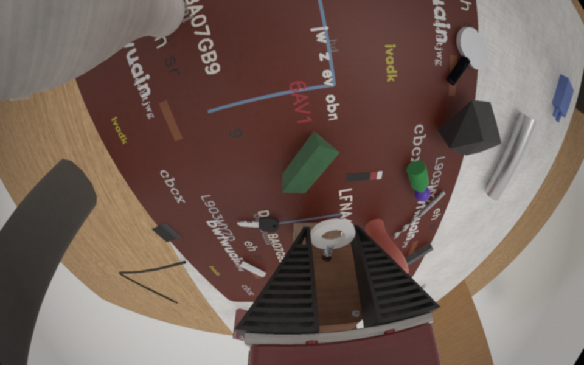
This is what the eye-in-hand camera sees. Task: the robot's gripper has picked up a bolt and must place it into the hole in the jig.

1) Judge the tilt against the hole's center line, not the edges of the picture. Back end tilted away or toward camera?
toward
